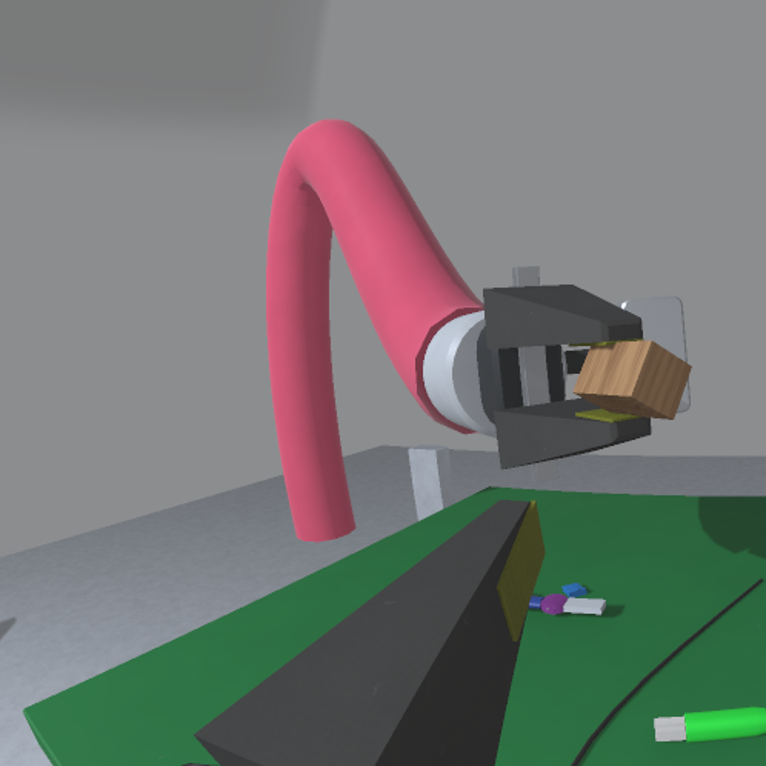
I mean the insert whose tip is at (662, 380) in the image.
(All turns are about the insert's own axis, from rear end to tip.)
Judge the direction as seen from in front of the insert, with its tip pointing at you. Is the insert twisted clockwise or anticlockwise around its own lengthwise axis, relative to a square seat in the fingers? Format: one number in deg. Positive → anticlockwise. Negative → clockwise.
-31.7
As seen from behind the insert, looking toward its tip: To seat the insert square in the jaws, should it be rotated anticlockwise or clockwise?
clockwise
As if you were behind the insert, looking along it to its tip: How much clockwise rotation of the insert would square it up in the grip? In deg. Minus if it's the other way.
31.7
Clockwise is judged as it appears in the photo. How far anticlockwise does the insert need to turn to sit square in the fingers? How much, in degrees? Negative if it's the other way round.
31.7
